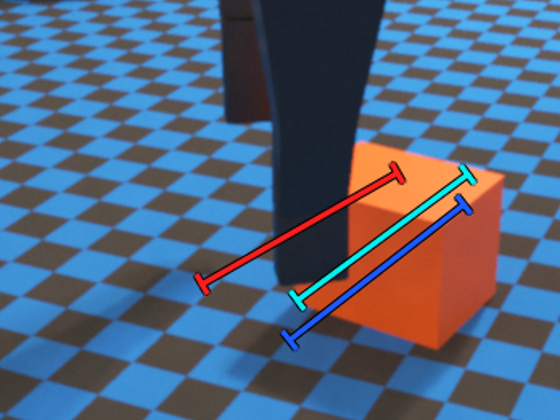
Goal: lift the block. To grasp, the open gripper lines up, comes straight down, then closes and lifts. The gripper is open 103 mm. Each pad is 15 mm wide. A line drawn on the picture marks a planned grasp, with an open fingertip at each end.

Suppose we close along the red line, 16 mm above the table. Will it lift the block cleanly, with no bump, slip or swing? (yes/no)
no
